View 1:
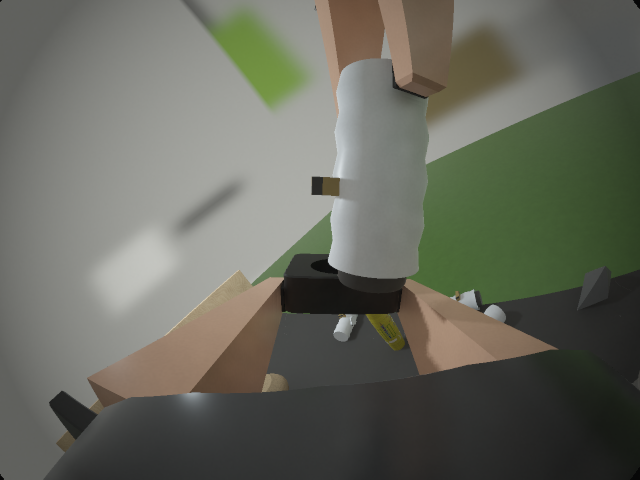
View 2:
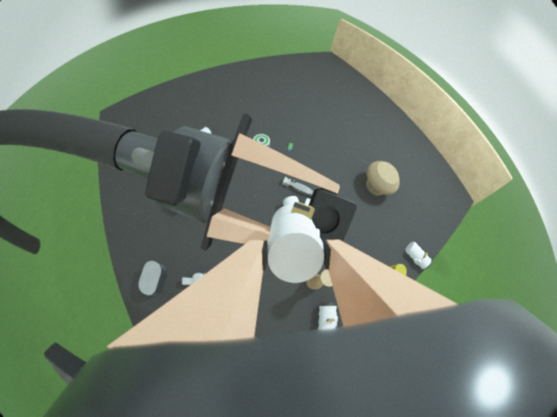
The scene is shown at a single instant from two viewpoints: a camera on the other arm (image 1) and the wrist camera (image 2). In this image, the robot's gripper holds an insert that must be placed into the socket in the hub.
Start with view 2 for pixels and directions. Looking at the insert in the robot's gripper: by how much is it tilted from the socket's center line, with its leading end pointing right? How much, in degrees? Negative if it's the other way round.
1
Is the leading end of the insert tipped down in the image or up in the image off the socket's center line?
Up
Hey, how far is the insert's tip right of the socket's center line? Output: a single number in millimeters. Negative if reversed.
-30
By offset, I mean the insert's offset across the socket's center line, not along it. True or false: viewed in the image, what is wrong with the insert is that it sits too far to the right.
False
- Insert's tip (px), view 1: (371, 280)
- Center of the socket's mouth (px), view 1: (337, 265)
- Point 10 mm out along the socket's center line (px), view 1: (337, 243)
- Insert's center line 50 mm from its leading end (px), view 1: (382, 131)
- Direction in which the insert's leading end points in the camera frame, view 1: [-0.05, 0.98, 0.19]
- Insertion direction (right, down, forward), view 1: [-0.01, 0.98, 0.18]
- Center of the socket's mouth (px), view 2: (326, 219)
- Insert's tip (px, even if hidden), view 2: (291, 221)
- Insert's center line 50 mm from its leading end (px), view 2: (294, 244)
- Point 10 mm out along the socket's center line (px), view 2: (328, 222)
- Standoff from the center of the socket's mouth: 3 mm
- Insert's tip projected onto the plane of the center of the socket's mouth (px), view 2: (290, 221)
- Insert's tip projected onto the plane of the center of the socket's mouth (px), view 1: (370, 288)
